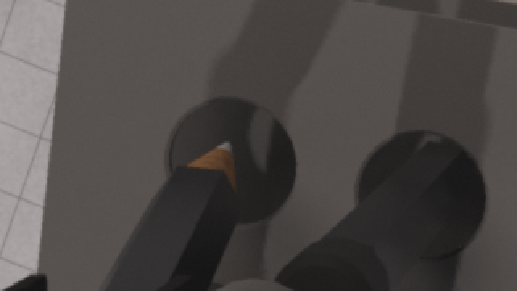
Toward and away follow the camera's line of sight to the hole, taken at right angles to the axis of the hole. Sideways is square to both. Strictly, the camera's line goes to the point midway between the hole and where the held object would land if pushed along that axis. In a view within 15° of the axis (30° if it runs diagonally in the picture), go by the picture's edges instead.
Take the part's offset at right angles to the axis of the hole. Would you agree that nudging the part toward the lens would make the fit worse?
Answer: Yes
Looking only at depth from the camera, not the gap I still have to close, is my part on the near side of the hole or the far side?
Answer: It's on the near side.
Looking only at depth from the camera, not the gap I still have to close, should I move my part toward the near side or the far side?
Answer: Toward the far side.
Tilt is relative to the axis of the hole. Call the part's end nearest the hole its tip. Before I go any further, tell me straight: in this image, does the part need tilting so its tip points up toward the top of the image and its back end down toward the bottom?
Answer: No
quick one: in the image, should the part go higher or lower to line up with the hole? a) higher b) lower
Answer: b
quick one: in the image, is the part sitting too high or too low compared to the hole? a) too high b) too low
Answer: a
